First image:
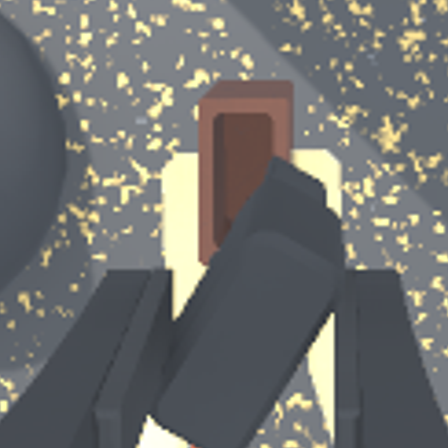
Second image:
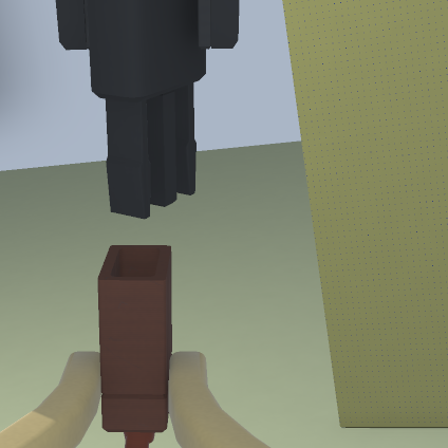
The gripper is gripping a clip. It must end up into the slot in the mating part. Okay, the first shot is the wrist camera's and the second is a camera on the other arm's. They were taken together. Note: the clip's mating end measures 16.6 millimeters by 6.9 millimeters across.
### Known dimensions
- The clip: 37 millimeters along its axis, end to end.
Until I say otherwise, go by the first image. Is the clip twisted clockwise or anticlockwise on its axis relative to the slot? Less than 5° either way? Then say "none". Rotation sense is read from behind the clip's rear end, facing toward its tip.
clockwise

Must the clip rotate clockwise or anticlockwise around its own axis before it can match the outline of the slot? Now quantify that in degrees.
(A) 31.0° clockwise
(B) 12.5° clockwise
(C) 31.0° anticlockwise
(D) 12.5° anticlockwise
C

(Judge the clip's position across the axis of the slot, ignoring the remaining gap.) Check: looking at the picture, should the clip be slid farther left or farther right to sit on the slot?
Farther left

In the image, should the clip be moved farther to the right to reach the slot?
No

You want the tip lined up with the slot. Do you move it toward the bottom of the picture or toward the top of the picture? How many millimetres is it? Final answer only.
up, 3.0 mm

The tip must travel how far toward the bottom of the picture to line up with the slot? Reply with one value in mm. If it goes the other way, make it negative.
-3.0

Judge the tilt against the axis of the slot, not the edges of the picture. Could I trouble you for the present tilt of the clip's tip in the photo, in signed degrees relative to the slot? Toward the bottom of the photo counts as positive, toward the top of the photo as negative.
-5.9°

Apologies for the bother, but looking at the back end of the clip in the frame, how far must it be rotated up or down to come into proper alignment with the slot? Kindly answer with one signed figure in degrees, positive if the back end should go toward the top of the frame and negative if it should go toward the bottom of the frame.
+5.9°

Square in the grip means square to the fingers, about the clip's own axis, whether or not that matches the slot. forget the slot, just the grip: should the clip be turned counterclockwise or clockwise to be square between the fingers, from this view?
counterclockwise

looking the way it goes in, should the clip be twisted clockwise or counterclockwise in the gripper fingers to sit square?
counterclockwise

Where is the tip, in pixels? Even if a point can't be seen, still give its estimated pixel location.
[266, 223]

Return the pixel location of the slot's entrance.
[243, 181]

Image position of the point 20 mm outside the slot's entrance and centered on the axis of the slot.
[232, 211]

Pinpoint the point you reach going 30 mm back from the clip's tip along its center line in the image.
[250, 319]

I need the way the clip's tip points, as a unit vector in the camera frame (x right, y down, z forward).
[0.00, -0.16, 0.99]

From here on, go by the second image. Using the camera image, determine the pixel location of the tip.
[153, 202]

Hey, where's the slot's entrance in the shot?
[136, 261]

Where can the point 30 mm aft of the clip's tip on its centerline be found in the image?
[148, 15]

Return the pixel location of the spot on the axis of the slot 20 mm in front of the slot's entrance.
[134, 145]

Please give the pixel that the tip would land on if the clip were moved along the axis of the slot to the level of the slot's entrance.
[154, 267]

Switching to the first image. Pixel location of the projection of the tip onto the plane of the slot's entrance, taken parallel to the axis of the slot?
[270, 205]
